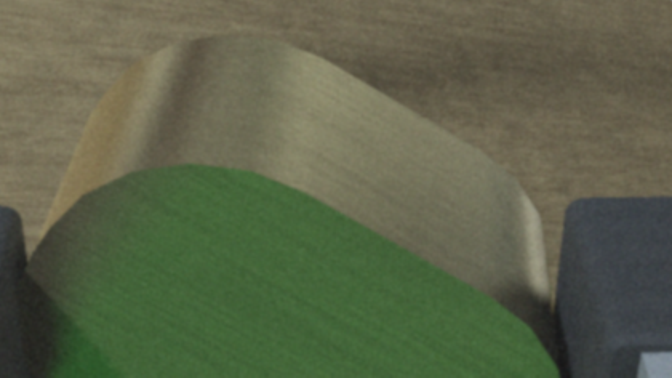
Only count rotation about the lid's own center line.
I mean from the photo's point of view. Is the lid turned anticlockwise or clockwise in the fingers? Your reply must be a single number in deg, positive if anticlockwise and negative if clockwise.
-32.1

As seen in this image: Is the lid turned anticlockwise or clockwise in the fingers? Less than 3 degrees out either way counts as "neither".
clockwise

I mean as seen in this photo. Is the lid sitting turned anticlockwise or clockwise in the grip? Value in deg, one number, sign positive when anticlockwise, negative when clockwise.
-32.1

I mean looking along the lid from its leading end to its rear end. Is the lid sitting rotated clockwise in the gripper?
no
